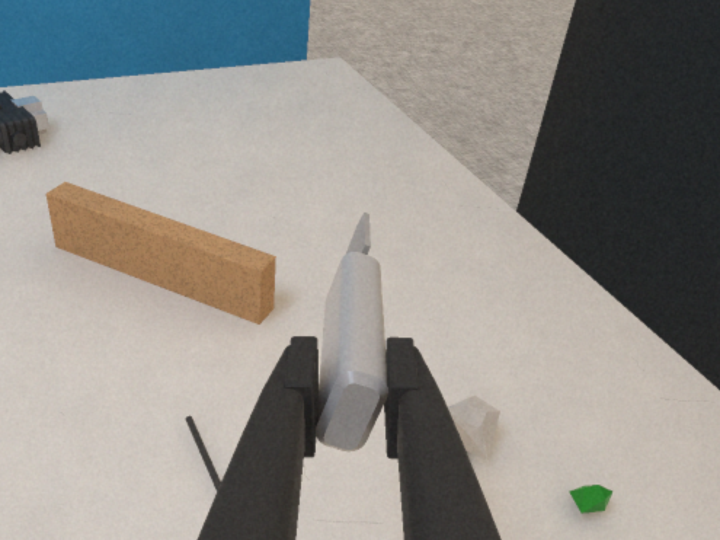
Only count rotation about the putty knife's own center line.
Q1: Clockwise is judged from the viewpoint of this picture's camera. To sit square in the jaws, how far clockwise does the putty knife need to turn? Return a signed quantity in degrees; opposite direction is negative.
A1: -20
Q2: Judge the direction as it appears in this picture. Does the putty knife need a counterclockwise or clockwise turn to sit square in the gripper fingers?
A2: counterclockwise
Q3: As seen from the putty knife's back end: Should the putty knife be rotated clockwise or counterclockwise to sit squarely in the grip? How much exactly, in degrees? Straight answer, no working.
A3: counterclockwise, 20°
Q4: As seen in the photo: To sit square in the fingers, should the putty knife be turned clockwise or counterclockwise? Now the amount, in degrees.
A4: counterclockwise, 20°
